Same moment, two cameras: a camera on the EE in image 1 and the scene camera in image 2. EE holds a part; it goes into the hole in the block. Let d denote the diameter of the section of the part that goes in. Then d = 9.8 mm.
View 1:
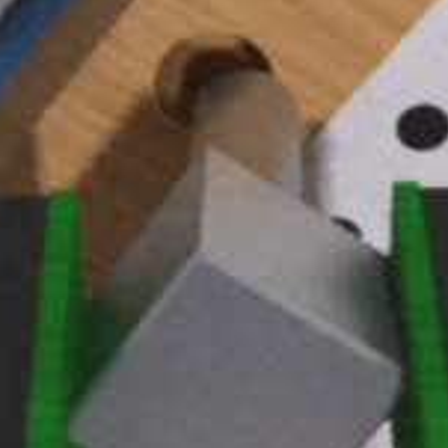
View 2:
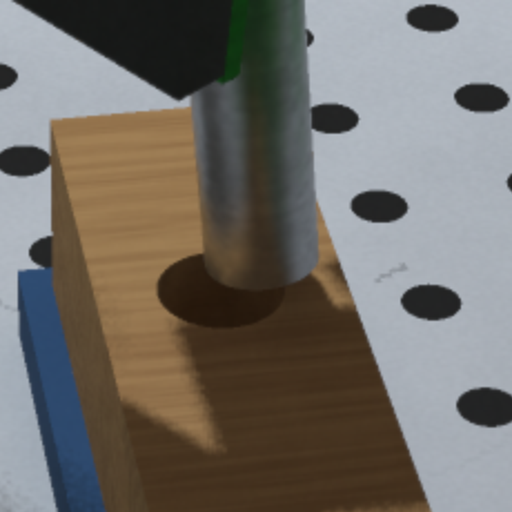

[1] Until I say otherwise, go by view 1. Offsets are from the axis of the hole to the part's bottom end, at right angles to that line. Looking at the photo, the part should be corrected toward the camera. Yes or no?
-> Yes
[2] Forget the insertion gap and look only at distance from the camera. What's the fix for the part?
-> Move it toward the camera.
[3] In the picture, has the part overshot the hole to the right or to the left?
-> It has overshot to the right.
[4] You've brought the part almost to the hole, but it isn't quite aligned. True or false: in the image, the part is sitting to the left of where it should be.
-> False
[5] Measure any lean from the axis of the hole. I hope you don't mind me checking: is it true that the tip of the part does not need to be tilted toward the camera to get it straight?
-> No
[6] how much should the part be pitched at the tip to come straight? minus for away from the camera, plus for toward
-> +7°
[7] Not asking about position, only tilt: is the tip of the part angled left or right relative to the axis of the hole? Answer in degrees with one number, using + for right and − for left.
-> 1
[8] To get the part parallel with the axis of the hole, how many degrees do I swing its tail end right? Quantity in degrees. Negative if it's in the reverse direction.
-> 1
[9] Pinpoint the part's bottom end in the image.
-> (245, 119)
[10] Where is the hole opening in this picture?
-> (214, 84)
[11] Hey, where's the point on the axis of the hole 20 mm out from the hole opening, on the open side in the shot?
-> (212, 208)
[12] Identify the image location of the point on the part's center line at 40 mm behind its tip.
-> (237, 356)
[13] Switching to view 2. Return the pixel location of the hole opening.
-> (220, 289)
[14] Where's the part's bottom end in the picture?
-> (261, 258)
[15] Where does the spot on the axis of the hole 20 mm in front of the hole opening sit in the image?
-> (227, 89)
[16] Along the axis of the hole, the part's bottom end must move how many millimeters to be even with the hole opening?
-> 2.8 mm
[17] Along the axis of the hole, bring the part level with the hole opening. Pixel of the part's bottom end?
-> (260, 285)
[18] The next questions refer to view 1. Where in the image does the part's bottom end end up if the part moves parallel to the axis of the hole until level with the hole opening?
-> (245, 103)
